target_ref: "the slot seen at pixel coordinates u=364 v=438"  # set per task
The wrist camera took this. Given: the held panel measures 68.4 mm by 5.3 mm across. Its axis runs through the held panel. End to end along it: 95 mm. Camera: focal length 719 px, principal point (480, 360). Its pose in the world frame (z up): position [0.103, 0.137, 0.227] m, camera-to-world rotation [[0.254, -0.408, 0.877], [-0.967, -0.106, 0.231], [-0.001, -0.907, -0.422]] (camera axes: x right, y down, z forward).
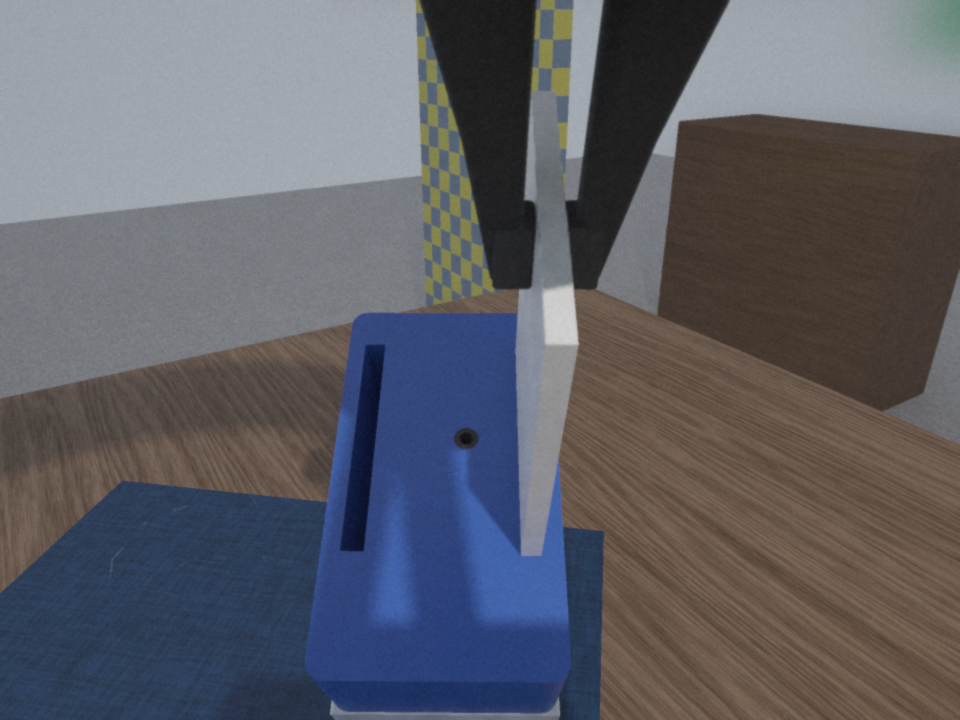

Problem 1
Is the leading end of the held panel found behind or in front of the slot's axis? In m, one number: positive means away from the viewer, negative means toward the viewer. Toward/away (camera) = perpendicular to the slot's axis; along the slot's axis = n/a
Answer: -0.007
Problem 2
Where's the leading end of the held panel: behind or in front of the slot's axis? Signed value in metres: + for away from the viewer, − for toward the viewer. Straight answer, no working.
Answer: -0.007
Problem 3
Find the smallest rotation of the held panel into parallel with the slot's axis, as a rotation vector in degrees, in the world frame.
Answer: [0, 0, 0]
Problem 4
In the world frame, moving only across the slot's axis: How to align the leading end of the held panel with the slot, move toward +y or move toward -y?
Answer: +y
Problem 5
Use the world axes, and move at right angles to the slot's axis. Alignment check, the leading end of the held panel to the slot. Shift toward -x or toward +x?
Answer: -x
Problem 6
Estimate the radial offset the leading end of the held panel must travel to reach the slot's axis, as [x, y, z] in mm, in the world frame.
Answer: [-10.3, 47.2, 0.9]
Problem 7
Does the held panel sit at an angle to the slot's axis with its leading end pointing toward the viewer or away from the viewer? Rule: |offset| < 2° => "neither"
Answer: neither
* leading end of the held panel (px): (527, 443)
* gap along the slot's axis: 0.000 m
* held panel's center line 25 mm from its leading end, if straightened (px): (531, 398)
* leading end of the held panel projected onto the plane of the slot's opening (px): (527, 444)
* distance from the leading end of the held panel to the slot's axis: 0.048 m
